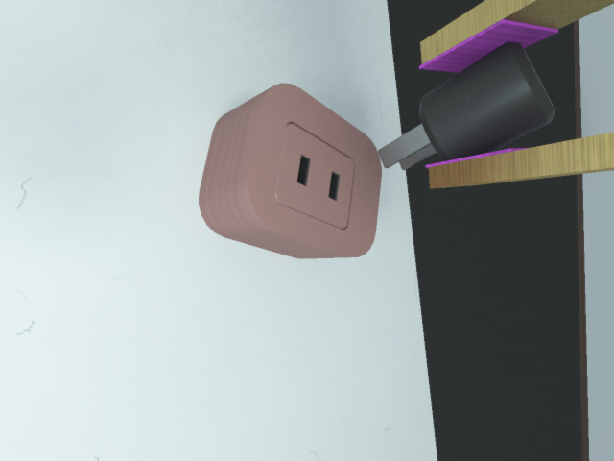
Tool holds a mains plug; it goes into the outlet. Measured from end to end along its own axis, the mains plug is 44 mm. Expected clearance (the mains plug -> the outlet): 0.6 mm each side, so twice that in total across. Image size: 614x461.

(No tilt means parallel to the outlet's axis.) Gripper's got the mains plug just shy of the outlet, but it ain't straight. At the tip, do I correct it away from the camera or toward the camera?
Away
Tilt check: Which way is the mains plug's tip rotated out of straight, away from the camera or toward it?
The tip is rotated 10° toward the camera.
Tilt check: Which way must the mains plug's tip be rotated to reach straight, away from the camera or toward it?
The tip must be rotated 10° away from the camera.
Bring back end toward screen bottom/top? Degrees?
Toward screen bottom, 15°
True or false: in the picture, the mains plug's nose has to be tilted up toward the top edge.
True
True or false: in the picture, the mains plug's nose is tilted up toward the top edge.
False
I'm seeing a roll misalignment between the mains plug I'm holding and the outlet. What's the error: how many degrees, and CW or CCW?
21° CCW
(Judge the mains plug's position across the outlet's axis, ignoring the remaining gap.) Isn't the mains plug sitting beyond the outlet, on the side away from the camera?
Yes
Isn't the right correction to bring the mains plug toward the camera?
Yes
